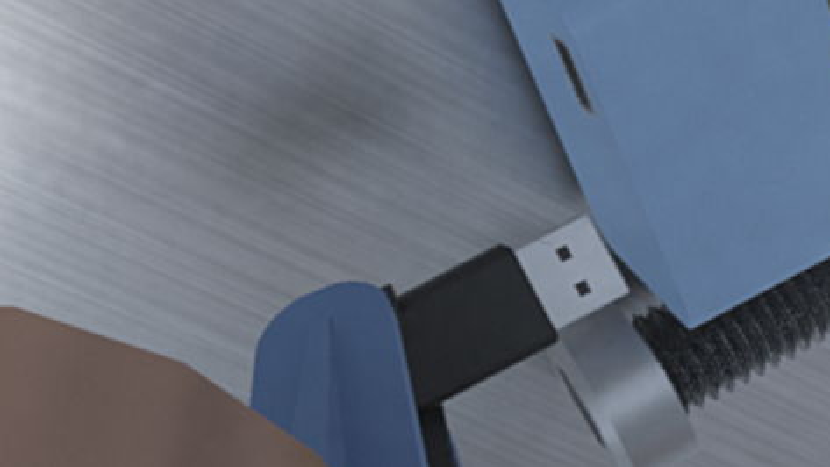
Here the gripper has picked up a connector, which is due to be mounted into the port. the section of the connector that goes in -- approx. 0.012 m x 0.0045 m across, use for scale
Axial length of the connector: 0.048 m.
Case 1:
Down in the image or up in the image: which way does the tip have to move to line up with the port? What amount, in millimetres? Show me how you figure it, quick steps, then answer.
Tip at (605, 251), port at (573, 75)
Gap along the axis ≈ 10.1 mm
Pushed straight in, it lands at (667, 219)
Its miss has a component of 170.4 px down in the image
Scale that way ≈ 6.99 px/mm
Offset = 170.4 / 6.99 = 24.4 mm
Final answer: up, 24.4 mm
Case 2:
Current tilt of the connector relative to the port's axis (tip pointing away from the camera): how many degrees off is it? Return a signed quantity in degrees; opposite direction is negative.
0
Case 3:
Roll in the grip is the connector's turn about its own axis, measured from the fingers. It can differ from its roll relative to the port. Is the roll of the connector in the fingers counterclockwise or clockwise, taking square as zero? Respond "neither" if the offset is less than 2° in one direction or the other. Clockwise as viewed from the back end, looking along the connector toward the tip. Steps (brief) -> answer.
Across its tip, its midline runs from (584, 212) to (626, 290)
Square in the fingers, that would run from (590, 217) to (619, 284)
So it's rolled about 27° counterclockwise
Final answer: counterclockwise
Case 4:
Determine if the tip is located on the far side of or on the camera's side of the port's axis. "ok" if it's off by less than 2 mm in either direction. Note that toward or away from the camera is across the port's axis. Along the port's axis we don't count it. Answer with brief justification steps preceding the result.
Tip at (605, 251), port at (573, 75)
Gap along the axis ≈ 10.1 mm
Pushed straight in, it lands at (667, 219)
Its miss has a component of 7.7 px towards the camera
Scale that way ≈ 1.63 px/mm
Offset = 7.7 / 1.63 = 4.7 mm
Final answer: camera's side
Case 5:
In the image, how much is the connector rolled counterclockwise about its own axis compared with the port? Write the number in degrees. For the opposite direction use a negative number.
27
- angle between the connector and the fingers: 81°
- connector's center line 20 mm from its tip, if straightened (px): (481, 315)
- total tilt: 0°
